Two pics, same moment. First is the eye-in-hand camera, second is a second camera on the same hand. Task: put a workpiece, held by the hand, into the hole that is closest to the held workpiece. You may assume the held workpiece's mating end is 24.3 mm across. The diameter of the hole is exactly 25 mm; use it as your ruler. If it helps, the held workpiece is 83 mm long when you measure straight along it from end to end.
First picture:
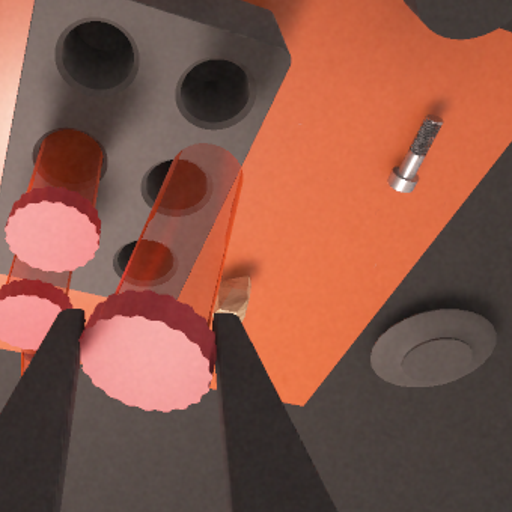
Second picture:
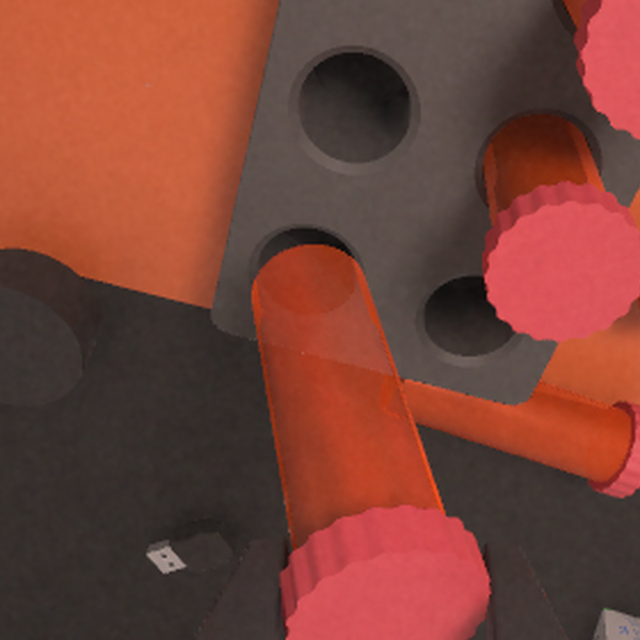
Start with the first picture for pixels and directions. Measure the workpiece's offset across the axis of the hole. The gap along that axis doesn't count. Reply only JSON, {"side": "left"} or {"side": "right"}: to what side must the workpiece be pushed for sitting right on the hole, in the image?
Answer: {"side": "right"}

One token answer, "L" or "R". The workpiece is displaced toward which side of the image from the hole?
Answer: L

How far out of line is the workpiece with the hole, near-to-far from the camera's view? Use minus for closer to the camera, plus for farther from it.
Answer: +13.3 mm

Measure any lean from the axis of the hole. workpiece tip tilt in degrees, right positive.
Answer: 12

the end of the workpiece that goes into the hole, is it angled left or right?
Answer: right

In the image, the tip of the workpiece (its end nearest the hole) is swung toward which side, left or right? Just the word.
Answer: right

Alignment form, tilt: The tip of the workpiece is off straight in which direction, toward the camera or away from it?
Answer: The tip is off straight by 5° away from the camera.

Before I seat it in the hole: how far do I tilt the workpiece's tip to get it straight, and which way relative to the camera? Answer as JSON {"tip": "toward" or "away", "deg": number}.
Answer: {"tip": "toward", "deg": 5}
